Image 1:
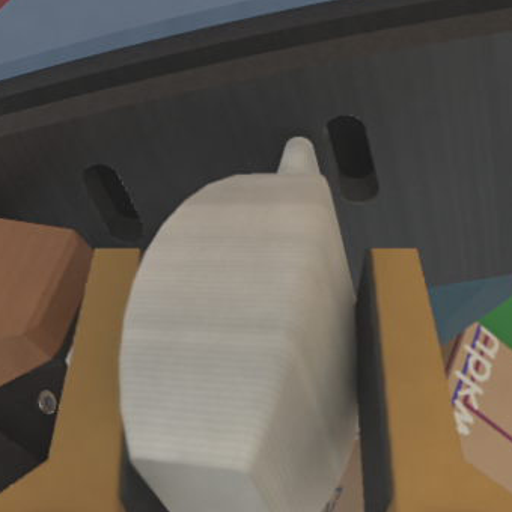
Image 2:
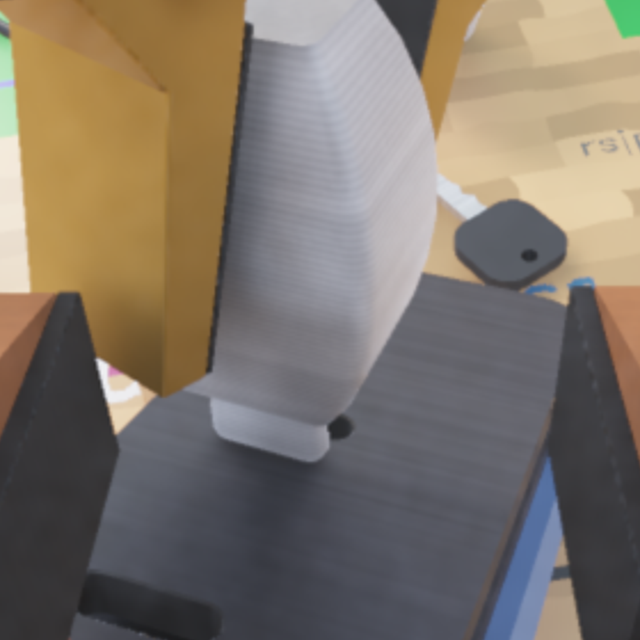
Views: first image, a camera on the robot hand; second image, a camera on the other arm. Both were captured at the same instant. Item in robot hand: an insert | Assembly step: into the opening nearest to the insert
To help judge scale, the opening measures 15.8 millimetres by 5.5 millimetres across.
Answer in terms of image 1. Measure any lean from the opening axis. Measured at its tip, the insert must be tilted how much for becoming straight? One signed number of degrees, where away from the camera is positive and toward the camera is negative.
+2.2°
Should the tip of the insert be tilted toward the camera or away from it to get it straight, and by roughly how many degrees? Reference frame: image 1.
Away from the camera, 2.2°
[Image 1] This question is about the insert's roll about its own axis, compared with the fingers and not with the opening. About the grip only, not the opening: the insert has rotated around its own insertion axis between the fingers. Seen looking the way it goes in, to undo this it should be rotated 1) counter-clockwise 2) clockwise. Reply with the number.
2
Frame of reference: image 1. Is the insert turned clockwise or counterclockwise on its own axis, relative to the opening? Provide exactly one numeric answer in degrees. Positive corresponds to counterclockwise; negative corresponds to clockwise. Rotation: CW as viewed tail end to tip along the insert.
-1.5
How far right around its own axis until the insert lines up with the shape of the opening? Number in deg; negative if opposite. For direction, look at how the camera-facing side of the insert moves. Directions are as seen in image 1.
-1.5
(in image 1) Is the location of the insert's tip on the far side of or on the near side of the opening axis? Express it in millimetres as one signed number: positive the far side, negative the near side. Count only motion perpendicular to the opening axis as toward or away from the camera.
1
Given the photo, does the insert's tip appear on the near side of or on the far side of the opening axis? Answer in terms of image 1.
far side
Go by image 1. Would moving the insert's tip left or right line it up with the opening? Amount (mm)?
6 mm right
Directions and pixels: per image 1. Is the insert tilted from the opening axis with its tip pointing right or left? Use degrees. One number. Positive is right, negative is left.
11.5
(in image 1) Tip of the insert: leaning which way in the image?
Right
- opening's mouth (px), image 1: (351, 161)
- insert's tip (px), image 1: (307, 173)
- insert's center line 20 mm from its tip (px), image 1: (276, 284)
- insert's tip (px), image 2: (270, 439)
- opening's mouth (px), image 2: (289, 415)
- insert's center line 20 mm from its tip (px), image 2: (257, 298)
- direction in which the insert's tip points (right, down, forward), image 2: [0.00, 0.70, 0.71]
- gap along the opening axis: 1 mm
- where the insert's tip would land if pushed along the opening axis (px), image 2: (270, 443)
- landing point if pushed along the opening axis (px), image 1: (307, 170)
